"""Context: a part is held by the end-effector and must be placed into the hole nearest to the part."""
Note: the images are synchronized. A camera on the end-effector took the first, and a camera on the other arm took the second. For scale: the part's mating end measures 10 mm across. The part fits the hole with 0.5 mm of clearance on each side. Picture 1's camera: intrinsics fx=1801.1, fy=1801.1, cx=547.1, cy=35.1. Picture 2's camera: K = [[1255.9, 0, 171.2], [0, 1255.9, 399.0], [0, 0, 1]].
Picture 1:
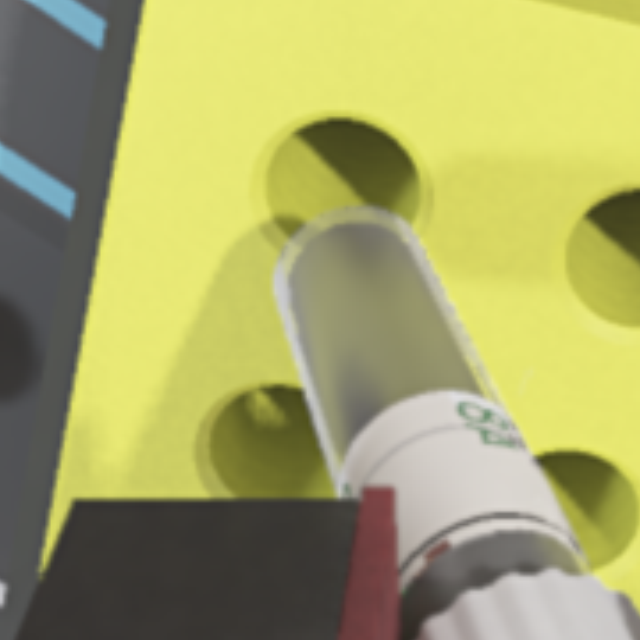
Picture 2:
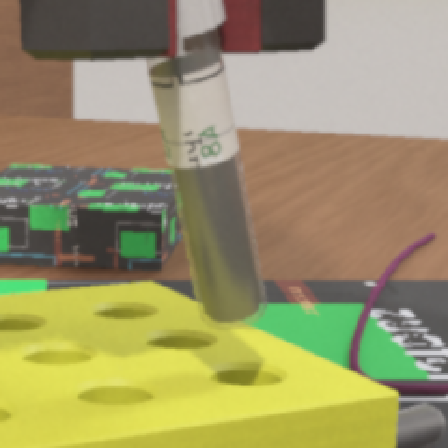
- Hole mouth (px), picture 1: [341, 195]
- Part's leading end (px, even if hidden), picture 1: [348, 271]
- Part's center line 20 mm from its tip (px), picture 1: [414, 428]
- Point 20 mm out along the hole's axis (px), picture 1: [298, 337]
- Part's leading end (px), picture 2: [234, 315]
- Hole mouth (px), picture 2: [245, 373]
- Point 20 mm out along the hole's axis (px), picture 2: [251, 241]
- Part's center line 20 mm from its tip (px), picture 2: [209, 188]
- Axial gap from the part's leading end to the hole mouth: 8.9 mm
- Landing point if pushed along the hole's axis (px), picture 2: [232, 373]
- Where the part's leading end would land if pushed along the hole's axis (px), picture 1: [364, 212]
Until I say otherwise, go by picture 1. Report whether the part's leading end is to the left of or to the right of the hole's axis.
Right
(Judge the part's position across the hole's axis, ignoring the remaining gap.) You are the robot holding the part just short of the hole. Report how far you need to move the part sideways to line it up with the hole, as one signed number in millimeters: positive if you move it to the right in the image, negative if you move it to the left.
-1.8 mm
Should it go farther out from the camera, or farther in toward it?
Farther in toward the camera, 0.8 mm.
